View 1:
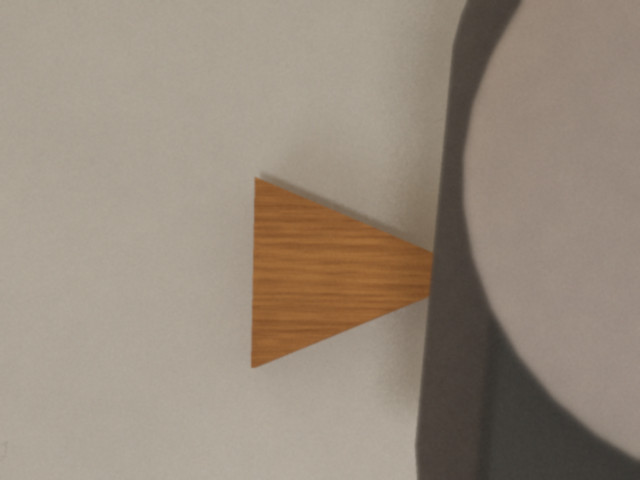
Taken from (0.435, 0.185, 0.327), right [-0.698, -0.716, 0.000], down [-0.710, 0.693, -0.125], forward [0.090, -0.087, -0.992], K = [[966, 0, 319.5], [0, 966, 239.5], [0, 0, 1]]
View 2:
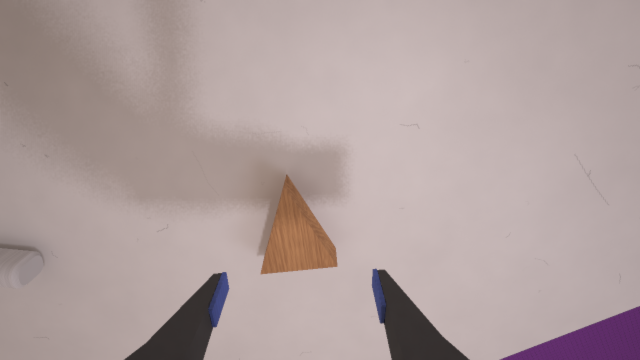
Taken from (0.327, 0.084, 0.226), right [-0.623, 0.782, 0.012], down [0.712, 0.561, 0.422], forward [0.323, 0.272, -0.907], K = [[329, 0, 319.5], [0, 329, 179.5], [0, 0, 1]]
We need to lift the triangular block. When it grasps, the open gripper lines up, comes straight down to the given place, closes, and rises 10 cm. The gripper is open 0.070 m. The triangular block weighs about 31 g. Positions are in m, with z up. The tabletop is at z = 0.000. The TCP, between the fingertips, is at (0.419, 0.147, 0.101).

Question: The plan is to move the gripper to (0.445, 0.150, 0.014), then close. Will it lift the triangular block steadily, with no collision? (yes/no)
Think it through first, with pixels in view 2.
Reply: Open fingertips: (241, 222) and (334, 220)
Their height above the table: 0.014 m
Way in: clear.
The fingers overlap it by 0.009 m from their tips.
Width at the pads: 0.030 m
Once gripped, the pads press on it about 25° from head-on.
Weight: about 31 g
Center of mass: (295, 236), 0.015 m horizontally from the middle of where it's gripped
The pads can hold that.
Answer: yes

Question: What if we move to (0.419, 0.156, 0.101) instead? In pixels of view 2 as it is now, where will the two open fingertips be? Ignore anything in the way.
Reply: (243, 288) and (385, 285)
